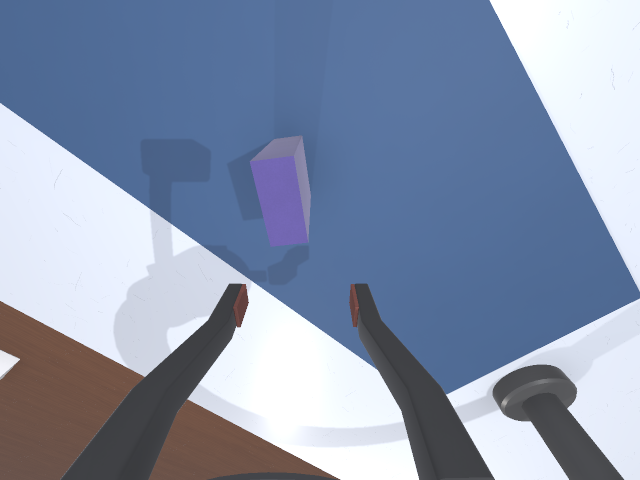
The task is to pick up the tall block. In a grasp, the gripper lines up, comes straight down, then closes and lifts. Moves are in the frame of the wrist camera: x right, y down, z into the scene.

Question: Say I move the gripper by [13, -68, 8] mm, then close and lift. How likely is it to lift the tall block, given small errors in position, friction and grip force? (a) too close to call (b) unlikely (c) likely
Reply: a
